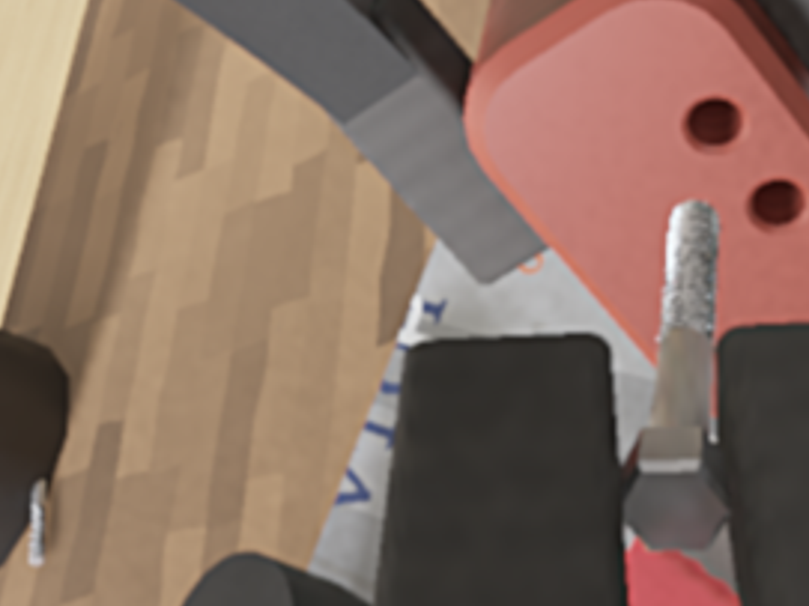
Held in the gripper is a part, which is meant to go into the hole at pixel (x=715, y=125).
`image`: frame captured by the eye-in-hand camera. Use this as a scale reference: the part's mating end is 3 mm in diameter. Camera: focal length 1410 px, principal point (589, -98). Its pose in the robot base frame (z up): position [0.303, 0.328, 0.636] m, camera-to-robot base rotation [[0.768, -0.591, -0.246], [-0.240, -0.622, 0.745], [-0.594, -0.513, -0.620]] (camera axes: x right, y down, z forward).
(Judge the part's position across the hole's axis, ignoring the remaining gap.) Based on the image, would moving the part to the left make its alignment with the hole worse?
Yes
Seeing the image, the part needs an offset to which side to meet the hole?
The right
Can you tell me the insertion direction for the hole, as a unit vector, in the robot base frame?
[0.00, 0.91, -0.42]
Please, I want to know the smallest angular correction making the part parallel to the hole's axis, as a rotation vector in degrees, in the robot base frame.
[7, 0, 1]
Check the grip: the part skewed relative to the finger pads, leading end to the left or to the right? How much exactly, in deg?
8° right
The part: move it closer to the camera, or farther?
Farther
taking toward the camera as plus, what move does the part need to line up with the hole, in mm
-2.4 mm
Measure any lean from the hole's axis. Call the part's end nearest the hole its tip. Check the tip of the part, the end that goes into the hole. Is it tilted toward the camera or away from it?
Away from it
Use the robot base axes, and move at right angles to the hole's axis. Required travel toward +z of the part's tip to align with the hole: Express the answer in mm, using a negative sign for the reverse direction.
-2.7
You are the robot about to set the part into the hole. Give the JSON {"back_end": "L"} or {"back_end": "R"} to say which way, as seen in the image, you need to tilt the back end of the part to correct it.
{"back_end": "R"}
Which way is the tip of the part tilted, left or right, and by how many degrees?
Right, 4 degrees
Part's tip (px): (696, 220)
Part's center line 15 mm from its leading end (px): (685, 363)
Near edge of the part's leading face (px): (694, 198)
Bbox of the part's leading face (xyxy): [672, 198, 721, 242]
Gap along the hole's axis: 15.5 mm
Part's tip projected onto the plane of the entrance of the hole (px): (687, 98)
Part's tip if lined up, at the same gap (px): (729, 251)
